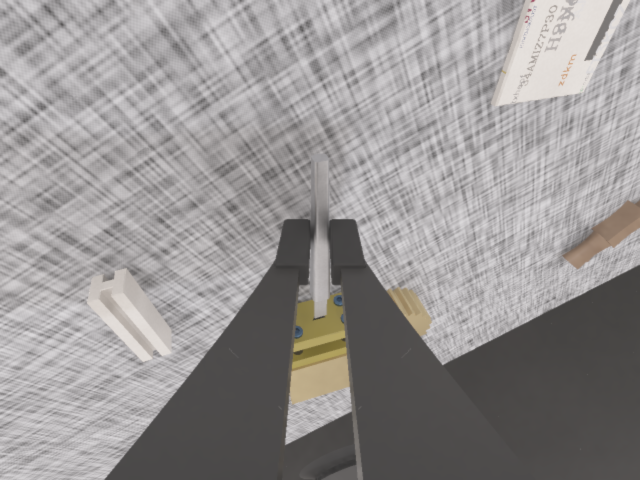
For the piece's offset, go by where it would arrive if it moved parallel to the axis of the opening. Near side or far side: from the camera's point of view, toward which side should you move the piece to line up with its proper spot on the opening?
Far side
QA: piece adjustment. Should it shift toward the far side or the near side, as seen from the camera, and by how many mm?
Far side, 4.0 mm
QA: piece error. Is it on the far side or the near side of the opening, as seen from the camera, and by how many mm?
Near side, 4.0 mm
